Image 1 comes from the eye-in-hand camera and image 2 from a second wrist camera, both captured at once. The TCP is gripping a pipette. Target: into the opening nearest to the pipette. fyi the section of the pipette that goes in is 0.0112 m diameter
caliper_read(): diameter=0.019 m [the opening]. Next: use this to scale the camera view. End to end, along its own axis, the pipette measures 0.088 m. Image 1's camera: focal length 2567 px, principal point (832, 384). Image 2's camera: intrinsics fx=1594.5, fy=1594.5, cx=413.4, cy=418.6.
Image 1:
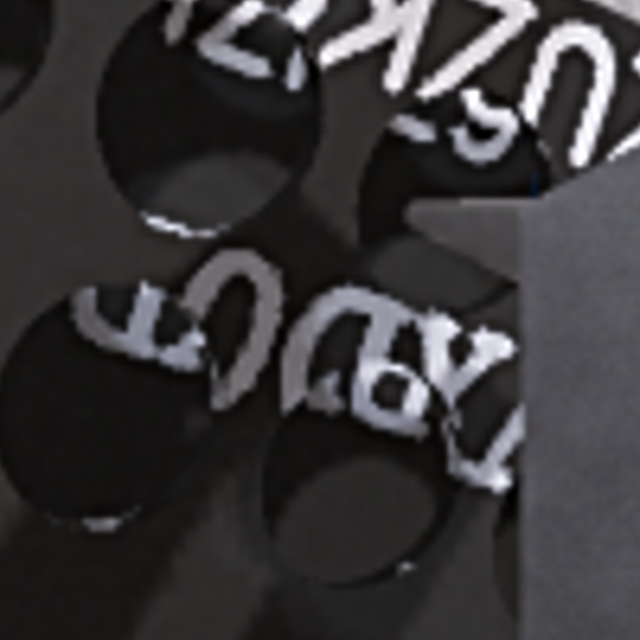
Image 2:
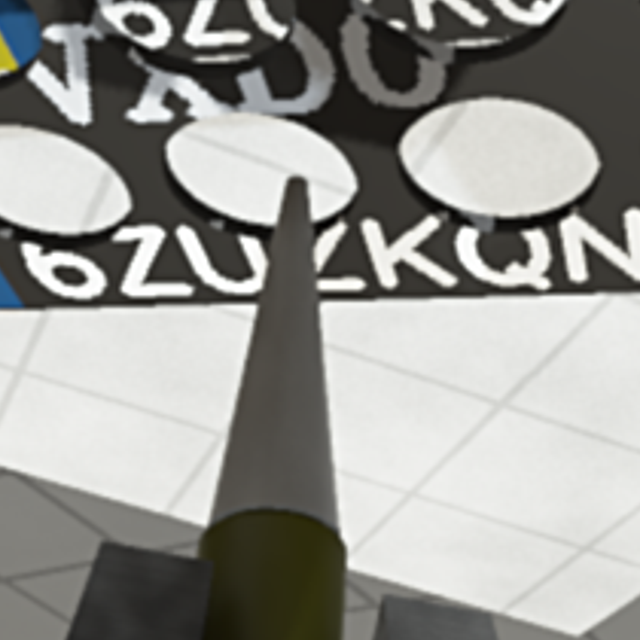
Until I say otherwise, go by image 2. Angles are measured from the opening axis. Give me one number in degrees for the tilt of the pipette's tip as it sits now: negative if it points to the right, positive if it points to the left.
+5.3°
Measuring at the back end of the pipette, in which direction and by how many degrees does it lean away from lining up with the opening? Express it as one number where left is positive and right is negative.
-5.3°
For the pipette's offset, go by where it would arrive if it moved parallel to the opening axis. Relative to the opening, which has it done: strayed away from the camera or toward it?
toward
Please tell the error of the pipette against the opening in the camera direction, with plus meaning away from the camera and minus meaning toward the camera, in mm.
-3.6 mm
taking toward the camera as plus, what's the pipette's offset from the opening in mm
+3.6 mm
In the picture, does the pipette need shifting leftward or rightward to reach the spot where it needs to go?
It needs shifting leftward.
